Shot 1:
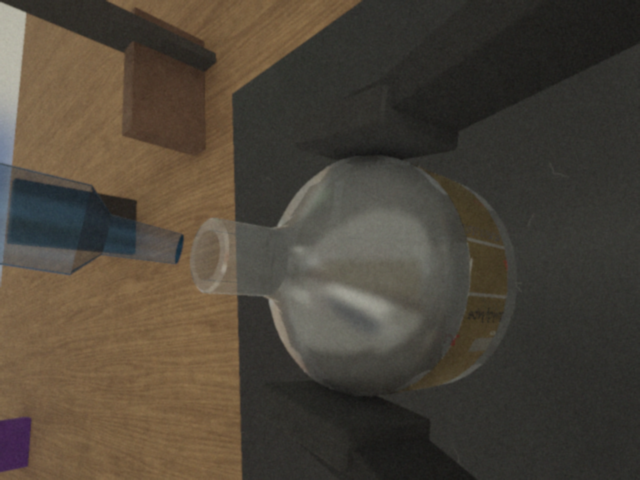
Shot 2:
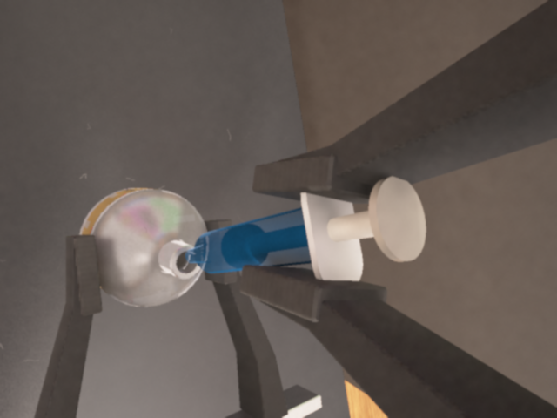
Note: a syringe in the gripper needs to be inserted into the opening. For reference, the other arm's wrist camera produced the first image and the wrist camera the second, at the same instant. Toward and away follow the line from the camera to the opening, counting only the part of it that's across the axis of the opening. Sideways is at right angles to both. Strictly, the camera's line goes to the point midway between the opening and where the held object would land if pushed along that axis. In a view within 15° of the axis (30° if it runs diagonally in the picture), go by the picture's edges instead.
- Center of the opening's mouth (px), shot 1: [206, 254]
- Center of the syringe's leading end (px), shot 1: [179, 249]
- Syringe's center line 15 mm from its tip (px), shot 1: [60, 225]
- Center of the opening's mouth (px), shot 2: [187, 262]
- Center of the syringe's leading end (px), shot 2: [191, 256]
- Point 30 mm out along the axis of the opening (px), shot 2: [235, 282]
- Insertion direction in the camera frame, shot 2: [-0.60, -0.07, 0.79]
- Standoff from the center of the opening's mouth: 3.1 mm
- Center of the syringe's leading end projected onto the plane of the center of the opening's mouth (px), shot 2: [187, 254]
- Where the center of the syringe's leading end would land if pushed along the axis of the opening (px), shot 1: [198, 251]
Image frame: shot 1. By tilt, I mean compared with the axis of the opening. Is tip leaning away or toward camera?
toward
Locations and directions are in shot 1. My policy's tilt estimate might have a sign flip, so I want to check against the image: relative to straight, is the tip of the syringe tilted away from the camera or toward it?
The tip is tilted toward the camera.
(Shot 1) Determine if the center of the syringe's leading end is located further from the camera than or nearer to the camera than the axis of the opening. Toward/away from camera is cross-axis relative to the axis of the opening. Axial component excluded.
Further
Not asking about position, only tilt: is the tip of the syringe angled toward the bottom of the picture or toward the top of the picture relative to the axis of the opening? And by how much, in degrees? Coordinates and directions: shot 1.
Down, 5 degrees
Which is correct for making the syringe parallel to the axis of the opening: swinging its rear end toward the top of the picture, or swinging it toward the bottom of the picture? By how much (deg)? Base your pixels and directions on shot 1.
Down, 5 degrees
